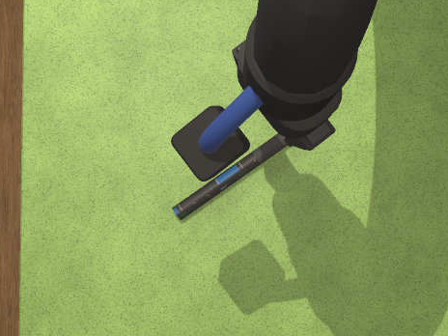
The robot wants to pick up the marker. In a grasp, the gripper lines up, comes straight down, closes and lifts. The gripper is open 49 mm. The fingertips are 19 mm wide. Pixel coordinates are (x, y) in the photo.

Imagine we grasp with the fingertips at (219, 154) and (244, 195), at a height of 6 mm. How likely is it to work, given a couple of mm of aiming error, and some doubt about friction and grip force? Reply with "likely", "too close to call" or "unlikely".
likely
